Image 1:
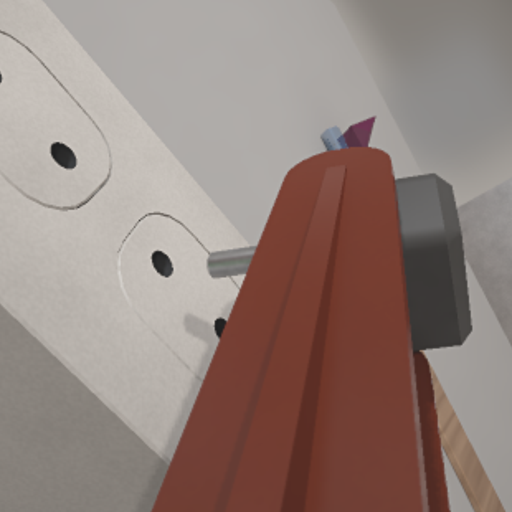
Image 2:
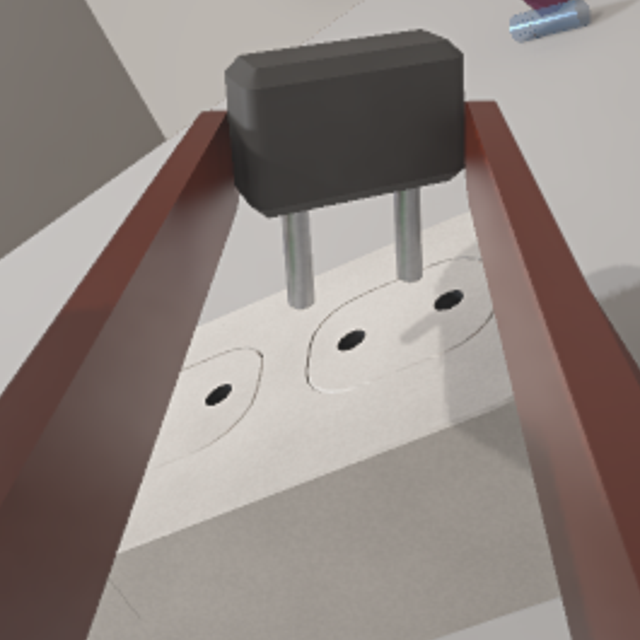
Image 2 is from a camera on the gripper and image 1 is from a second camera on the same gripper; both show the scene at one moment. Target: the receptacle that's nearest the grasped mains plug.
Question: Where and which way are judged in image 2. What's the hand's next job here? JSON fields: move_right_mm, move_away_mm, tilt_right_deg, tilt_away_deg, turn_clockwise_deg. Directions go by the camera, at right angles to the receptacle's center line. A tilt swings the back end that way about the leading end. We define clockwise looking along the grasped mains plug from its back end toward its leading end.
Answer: {"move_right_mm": 3.9, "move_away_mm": 9.9, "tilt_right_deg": -23, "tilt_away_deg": 6, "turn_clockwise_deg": 24}
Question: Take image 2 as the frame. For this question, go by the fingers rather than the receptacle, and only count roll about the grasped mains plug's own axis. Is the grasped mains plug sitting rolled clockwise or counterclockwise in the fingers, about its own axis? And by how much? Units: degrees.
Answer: counterclockwise, 24°
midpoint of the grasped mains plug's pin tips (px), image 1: (229, 294)
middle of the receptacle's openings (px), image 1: (193, 298)
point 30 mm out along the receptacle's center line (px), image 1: (315, 226)
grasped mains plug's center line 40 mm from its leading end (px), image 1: (458, 263)
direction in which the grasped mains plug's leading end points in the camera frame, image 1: [-0.98, 0.16, 0.13]
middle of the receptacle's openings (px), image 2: (399, 320)
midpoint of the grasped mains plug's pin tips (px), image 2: (356, 291)
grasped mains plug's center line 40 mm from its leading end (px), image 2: (344, 52)
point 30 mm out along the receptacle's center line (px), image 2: (322, 178)
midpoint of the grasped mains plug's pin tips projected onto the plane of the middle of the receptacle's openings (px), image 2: (393, 358)
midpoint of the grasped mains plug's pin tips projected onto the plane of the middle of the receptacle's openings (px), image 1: (172, 328)
